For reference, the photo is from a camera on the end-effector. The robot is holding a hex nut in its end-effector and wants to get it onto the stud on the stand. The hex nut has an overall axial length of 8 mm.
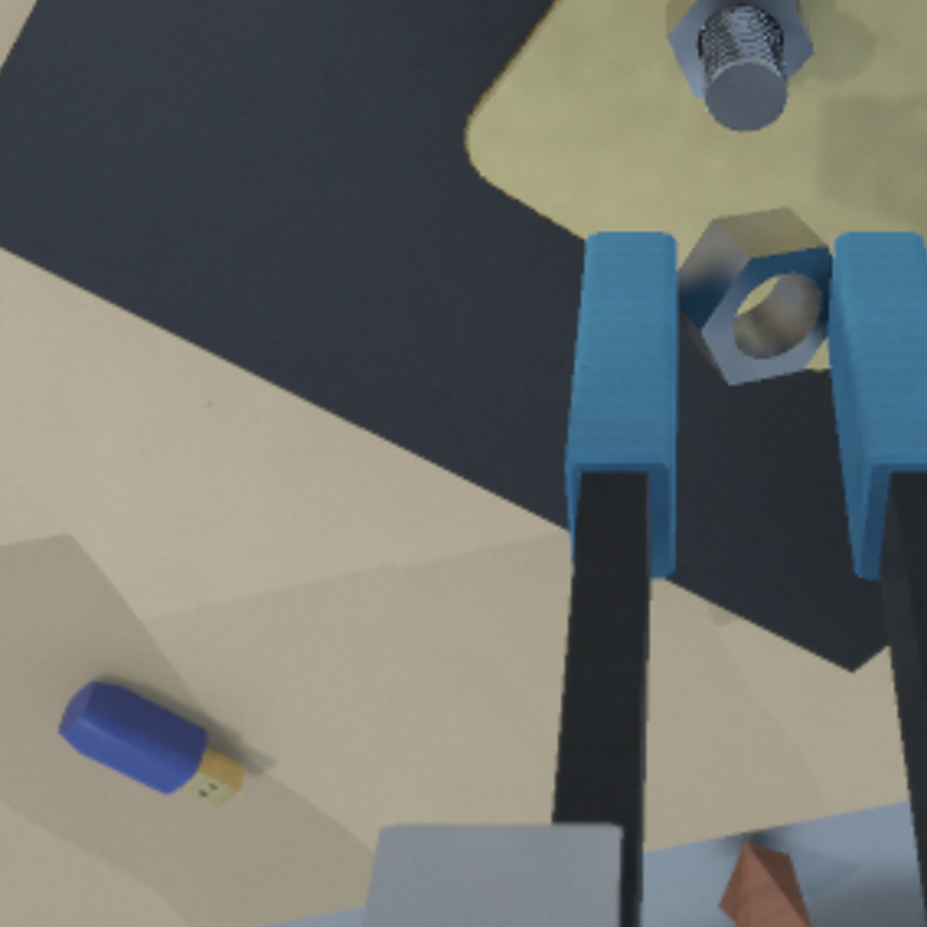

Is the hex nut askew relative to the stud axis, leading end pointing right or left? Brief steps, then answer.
Leading end at x=739, y=274
10 mm back along its center line: x=785, y=324
If it were straight, that would be at x=744, y=331
The difference has a component of 40.6 px right
At about 9.62 px/mm, that's 40.6 / 9.62 = 4.2 mm
Its back end leans asin(4.2 / 10) = 25° that way, so its leading end points left
Final answer: left

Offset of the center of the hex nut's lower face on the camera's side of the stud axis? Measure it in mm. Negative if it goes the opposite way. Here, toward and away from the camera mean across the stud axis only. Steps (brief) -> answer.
Leading end at x=739, y=274, stud at x=746, y=97
Gap along the axis ≈ 21.7 mm
Pushed straight on, it lands at x=729, y=168
Its miss has a component of 69.0 px farther from the camera
Scale that way ≈ 7.3 px/mm
Offset = 69.0 / 7.3 = 9.5 mm
Final answer: -9.5

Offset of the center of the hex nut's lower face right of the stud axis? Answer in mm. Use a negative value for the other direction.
-2.9

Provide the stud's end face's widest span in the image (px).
82

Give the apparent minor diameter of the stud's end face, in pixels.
72

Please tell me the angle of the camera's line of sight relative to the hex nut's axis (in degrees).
44

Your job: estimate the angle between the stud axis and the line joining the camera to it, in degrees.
29

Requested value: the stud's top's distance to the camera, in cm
17.2 cm

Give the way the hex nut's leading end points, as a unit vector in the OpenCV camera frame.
[-0.45, -0.55, 0.70]

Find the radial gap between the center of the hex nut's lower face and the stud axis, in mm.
9.9
